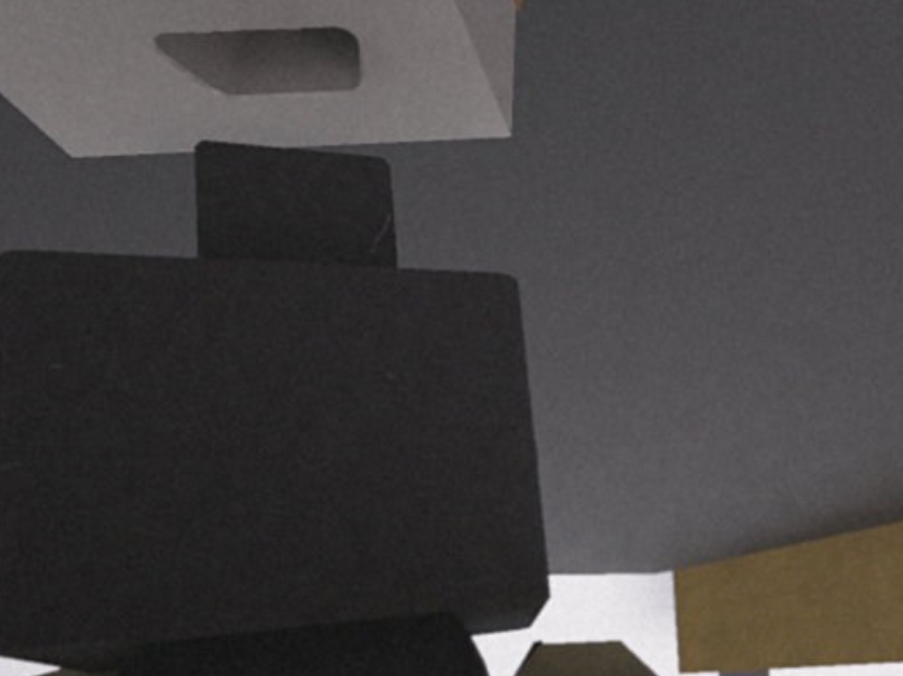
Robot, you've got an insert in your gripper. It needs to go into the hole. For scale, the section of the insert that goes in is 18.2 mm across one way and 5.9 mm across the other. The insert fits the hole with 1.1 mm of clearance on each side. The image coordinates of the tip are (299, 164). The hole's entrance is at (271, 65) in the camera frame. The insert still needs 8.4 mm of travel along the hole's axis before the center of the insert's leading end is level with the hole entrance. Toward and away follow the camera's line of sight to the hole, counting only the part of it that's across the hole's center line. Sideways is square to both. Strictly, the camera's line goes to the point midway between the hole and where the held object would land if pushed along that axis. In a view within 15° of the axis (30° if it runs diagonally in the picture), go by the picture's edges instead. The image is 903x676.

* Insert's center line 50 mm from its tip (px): (324, 608)
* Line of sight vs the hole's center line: 47°
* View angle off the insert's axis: 56°
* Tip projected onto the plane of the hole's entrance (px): (307, 105)
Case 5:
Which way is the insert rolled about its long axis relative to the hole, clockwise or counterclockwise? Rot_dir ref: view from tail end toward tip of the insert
Clockwise
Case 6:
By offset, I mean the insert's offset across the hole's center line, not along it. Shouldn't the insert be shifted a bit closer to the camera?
Yes
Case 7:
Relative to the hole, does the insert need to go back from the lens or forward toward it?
Forward toward the lens, 4.0 mm.
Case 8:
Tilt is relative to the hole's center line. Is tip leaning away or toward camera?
toward
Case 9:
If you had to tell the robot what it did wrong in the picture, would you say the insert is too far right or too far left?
I'd say it's too far right.
